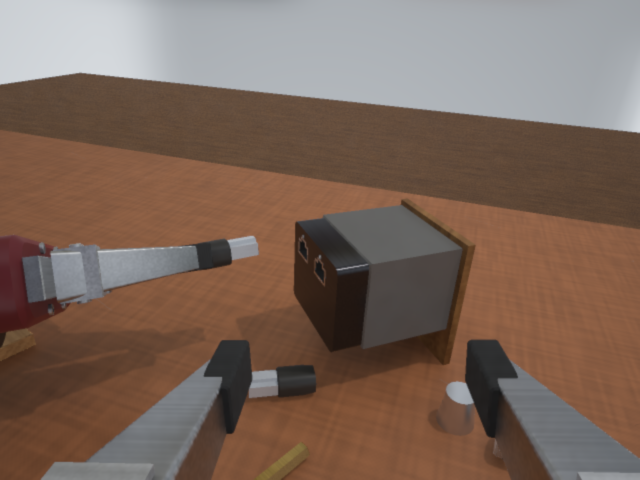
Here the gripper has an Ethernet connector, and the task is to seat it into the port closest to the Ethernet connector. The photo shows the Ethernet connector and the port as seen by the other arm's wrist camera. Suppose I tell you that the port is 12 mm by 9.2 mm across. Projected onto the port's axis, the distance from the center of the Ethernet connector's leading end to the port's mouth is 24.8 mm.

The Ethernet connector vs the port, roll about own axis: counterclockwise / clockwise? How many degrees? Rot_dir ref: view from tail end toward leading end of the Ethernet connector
counterclockwise, 12.4°

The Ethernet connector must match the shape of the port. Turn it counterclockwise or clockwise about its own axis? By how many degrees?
clockwise, 12.4°

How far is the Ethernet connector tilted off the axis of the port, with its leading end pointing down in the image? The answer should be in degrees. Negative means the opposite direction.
-2.5

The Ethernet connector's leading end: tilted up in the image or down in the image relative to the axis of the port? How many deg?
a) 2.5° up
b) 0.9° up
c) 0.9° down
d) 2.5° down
a

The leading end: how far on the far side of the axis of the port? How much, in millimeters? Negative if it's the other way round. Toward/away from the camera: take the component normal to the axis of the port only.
6

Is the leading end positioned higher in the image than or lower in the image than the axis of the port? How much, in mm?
higher, 6 mm

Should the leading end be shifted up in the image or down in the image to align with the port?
down

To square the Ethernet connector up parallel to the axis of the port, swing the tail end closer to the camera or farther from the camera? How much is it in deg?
farther, 1.0°

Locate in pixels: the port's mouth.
[303, 250]

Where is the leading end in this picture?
[255, 246]

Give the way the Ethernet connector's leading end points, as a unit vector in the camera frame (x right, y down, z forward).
[0.91, -0.18, 0.37]

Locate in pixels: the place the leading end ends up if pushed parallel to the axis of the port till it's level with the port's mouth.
[298, 240]

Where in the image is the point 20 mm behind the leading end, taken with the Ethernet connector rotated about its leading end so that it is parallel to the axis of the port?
[218, 251]

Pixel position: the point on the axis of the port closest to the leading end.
[259, 256]
